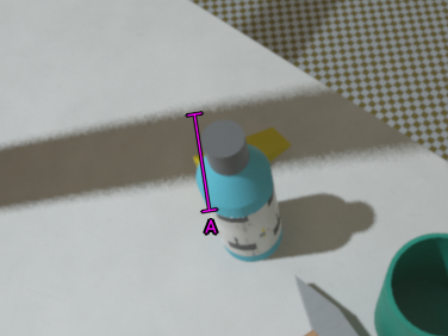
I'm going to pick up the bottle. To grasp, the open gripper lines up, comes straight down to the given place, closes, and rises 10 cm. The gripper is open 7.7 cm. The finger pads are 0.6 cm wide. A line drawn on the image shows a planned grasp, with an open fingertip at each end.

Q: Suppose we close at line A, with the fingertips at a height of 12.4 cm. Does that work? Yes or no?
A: No
